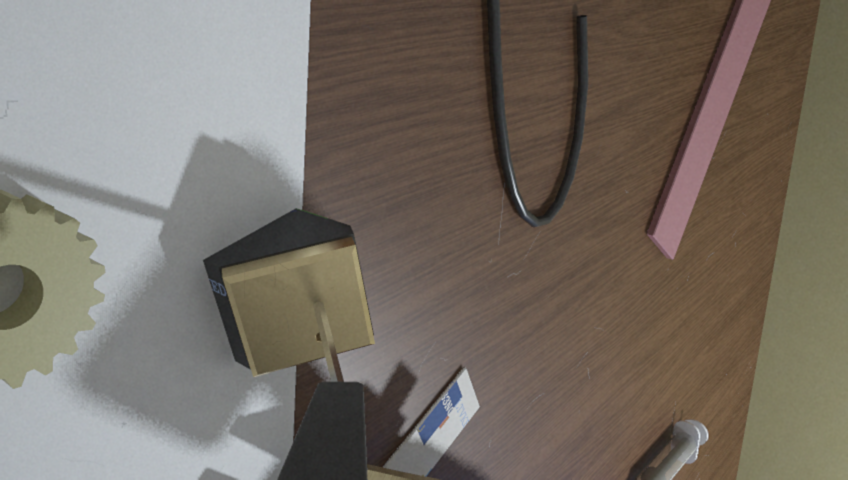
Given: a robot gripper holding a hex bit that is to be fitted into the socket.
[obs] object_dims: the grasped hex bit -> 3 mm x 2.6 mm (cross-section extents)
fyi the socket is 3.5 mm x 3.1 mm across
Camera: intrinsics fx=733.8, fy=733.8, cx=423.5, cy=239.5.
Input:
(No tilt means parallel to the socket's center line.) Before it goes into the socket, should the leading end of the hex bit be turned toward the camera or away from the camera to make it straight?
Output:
toward
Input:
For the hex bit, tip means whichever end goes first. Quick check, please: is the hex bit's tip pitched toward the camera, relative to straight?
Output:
No
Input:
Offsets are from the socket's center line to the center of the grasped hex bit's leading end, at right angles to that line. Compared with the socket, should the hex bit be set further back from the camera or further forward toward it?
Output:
Further back
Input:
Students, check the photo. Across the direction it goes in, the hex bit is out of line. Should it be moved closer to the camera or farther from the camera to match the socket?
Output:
Farther
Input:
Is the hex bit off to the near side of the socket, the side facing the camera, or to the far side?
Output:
near
